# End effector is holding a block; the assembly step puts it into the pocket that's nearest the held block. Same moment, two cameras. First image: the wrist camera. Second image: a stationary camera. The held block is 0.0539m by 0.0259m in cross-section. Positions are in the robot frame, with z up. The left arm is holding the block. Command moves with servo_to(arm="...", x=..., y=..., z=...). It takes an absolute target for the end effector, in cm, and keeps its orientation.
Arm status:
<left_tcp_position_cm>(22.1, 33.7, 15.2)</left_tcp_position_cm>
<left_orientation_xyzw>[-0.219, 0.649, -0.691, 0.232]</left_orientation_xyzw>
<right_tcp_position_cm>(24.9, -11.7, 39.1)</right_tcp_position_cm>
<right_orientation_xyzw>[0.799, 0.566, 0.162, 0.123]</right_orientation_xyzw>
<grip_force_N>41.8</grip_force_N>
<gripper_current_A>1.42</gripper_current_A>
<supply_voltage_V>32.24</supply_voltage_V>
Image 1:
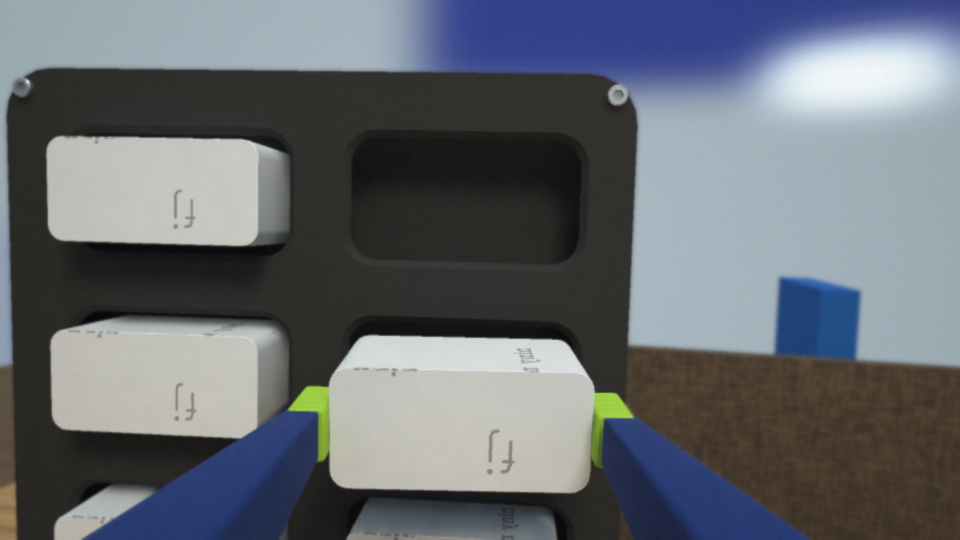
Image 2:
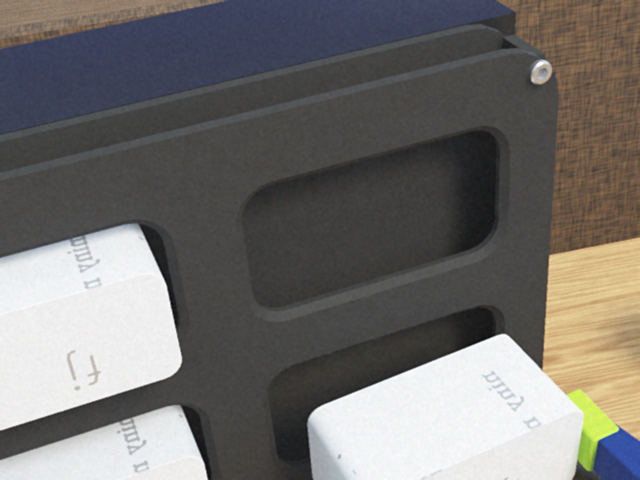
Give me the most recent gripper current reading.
1.42 A
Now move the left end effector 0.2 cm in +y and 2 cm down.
servo_to(arm="left", x=22.1, y=33.9, z=13.2)
